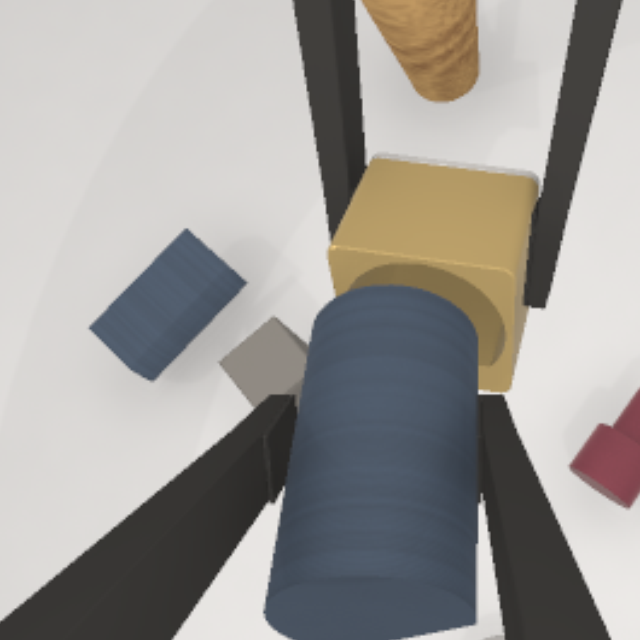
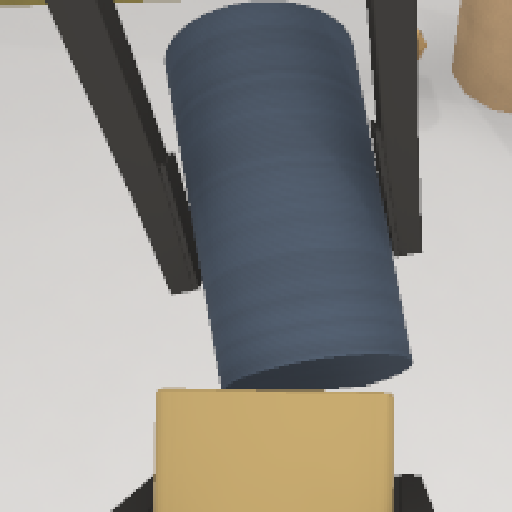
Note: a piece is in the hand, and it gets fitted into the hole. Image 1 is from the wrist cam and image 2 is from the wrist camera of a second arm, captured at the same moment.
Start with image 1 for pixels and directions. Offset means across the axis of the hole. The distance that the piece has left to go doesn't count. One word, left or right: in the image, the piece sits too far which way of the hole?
left
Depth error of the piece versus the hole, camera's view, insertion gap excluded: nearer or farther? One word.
farther
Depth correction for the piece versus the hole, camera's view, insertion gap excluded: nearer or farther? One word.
nearer
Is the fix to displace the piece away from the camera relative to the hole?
No
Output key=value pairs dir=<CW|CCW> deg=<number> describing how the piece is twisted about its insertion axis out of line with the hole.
dir=CCW deg=27
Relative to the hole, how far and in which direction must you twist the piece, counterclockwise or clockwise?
Twist it 27° clockwise.
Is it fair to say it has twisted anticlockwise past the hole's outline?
Yes
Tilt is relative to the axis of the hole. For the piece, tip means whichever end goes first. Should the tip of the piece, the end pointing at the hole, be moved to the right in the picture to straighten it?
Yes
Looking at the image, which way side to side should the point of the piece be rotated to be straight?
Right
